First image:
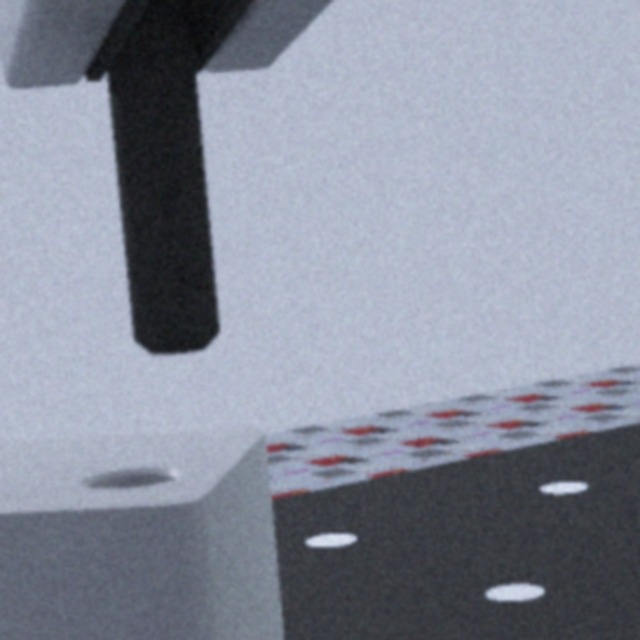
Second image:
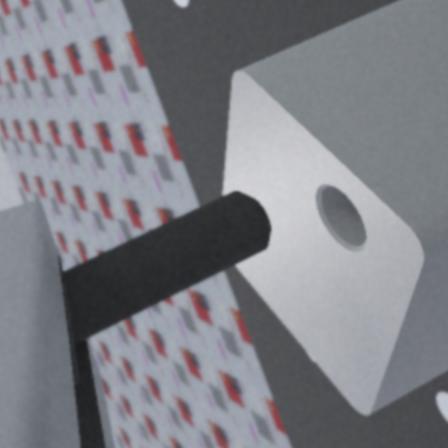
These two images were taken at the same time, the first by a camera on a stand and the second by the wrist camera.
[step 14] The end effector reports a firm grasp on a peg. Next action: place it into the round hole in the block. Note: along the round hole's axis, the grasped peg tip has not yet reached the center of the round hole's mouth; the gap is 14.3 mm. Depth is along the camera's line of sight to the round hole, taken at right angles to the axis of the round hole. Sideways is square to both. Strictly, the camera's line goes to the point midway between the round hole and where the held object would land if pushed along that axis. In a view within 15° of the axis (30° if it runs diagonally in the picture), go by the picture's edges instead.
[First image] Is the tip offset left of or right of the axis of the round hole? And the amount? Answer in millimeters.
7 mm right
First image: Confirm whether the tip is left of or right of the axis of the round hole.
right
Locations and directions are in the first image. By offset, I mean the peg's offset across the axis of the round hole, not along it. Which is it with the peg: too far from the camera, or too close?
Too far from the camera, 1 mm.
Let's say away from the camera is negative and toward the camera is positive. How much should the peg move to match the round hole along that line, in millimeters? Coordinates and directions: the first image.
+1 mm
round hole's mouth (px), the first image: x=131, y=478
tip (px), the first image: x=178, y=350
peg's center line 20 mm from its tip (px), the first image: x=161, y=179
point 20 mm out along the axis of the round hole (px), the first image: x=114, y=309
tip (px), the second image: x=258, y=215
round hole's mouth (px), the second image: x=340, y=217
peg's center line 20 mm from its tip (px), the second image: x=148, y=269
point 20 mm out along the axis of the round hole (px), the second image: x=237, y=269
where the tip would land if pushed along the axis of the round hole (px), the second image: x=332, y=179
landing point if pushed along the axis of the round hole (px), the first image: x=189, y=470
